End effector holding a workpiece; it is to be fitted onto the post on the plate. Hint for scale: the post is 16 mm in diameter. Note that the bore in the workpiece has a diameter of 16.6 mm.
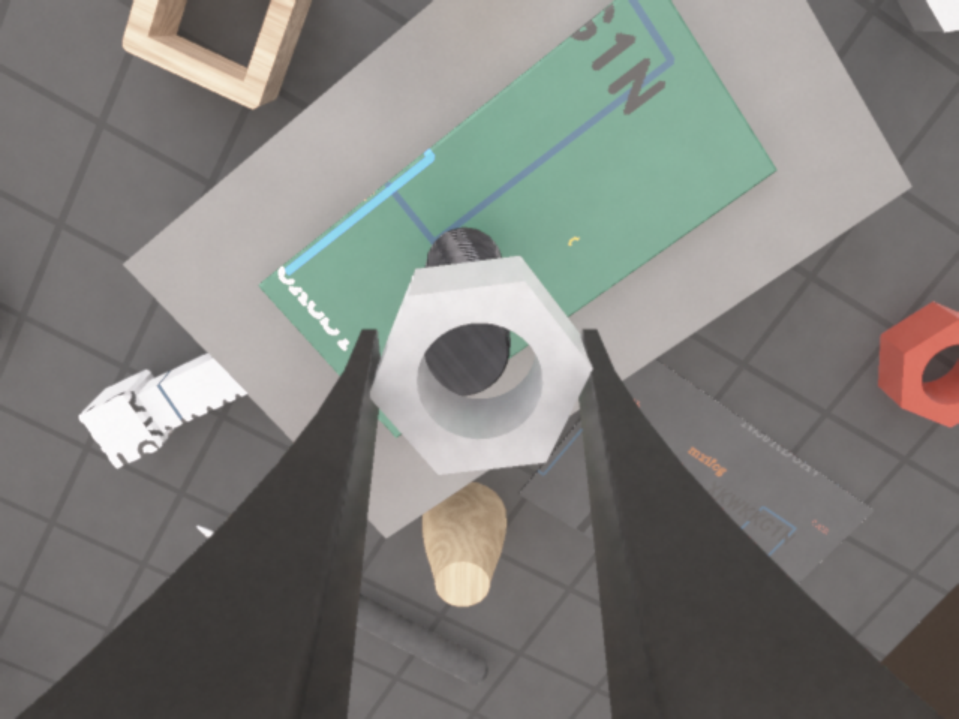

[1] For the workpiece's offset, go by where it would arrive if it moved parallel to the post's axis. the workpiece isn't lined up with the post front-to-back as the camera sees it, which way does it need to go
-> back, away from the camera
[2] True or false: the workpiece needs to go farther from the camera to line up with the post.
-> True
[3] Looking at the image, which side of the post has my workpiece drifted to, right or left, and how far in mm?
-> Right, 3.0 mm
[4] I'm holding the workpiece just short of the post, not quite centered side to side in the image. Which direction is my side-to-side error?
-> Rightward.
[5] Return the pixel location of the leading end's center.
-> (479, 346)
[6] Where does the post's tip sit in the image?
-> (459, 351)
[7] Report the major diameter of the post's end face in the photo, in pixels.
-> 95
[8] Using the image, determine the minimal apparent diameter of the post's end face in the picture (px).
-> 87
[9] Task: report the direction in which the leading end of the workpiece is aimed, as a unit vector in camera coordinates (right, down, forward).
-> [0.00, -0.36, 0.93]
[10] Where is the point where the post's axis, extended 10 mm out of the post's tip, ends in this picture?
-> (458, 378)
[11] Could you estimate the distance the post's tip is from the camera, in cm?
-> 12.8 cm
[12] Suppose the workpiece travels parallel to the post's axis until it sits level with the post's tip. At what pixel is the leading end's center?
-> (479, 335)
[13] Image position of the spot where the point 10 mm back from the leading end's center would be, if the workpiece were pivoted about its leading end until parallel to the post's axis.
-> (479, 374)
